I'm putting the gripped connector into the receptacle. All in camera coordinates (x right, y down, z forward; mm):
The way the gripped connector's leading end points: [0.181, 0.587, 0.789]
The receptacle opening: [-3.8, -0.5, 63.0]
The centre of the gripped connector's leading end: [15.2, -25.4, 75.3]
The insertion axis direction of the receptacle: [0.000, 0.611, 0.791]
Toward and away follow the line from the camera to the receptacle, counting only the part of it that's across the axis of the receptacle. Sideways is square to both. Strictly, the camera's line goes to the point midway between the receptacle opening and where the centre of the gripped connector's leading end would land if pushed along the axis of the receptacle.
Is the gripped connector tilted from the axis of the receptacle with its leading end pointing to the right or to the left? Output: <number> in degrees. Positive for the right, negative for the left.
10

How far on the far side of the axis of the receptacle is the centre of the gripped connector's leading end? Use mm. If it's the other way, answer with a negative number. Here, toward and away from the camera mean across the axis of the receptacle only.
29.1

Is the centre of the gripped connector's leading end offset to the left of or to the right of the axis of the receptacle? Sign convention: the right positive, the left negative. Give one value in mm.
15.9

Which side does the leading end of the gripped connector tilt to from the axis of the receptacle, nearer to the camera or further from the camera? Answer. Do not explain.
Further
